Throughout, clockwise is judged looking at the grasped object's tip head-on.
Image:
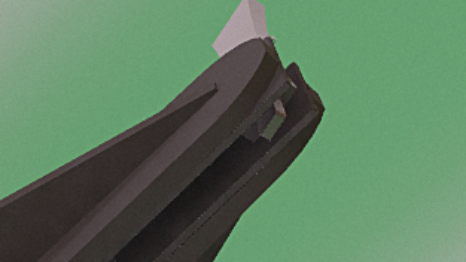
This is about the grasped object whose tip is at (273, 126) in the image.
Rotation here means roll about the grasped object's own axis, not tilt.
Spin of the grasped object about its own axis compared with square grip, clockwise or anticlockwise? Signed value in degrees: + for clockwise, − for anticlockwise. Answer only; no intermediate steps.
-12
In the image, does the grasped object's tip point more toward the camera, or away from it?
Toward
